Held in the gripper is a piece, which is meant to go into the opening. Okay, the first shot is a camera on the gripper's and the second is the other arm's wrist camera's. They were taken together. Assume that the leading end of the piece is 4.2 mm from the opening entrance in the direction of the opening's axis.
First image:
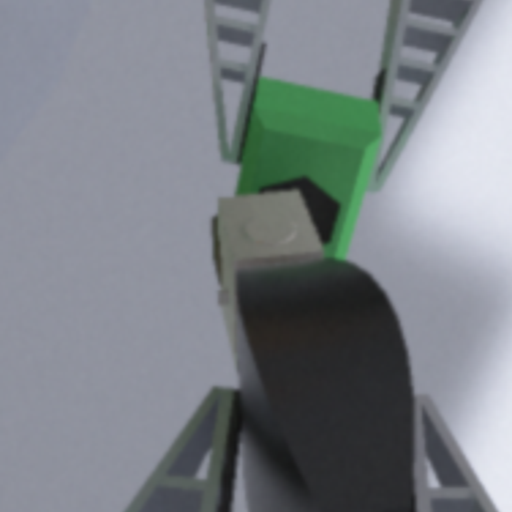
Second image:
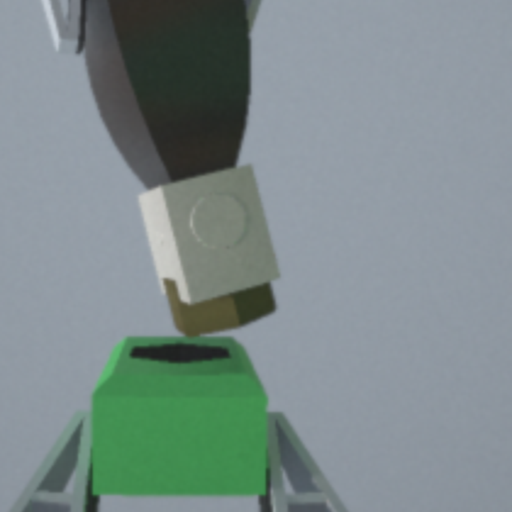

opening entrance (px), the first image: (295, 216)
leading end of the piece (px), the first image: (252, 232)
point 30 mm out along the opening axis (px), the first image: (289, 324)
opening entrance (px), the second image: (179, 352)
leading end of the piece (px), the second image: (226, 322)
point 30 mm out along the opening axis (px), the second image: (180, 150)
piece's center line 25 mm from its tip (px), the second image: (185, 162)
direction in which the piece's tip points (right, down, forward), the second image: [0.25, 0.96, -0.16]
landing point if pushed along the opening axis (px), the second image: (226, 349)
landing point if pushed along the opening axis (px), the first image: (254, 219)

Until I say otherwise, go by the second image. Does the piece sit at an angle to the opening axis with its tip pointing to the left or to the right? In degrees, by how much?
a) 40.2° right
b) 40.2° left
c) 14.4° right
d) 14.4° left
c

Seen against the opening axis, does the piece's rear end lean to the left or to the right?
left

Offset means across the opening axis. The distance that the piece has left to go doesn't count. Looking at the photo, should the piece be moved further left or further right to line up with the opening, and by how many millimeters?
Further left, 6.8 mm

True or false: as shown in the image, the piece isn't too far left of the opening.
True

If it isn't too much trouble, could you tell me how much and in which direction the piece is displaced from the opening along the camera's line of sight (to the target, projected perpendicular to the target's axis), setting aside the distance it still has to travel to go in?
2.6 mm away from the camera

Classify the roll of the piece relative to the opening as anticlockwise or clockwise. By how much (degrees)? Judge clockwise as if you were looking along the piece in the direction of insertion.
11.2° anticlockwise

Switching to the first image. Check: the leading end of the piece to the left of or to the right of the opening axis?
left

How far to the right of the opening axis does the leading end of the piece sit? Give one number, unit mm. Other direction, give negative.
-7.2
